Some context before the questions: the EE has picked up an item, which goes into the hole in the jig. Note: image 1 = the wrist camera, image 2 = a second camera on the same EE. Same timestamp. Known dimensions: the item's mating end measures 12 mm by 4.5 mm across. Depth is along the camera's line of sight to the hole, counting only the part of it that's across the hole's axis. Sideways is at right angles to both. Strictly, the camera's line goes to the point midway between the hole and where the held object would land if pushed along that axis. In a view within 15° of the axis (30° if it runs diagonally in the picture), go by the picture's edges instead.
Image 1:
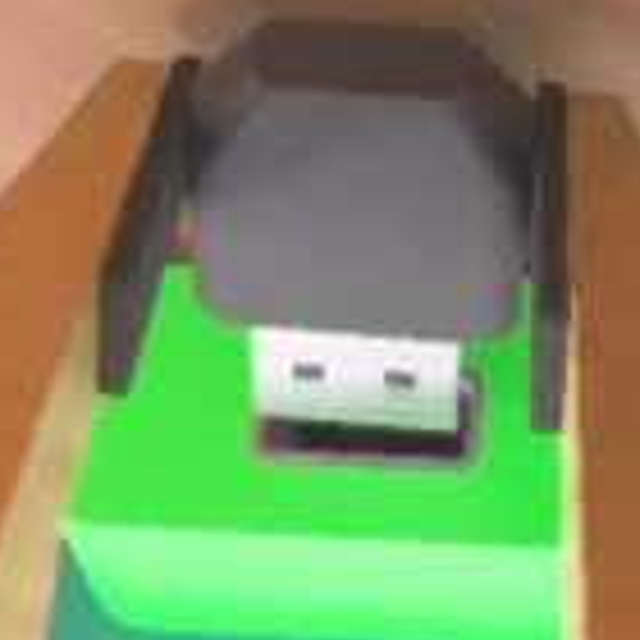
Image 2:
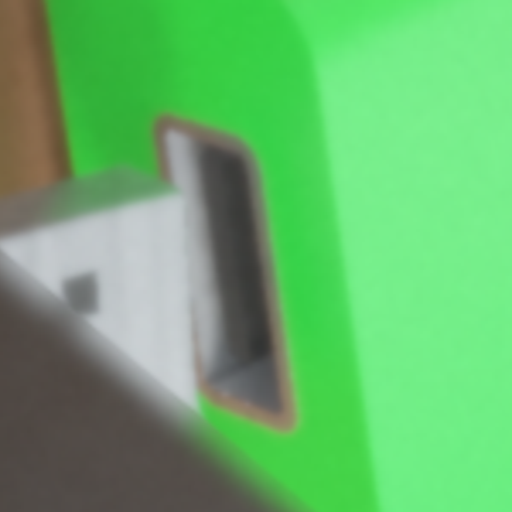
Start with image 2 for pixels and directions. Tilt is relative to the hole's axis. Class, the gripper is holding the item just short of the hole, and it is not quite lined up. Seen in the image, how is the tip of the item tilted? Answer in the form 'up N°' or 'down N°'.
down 9.3°
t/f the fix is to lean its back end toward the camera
true
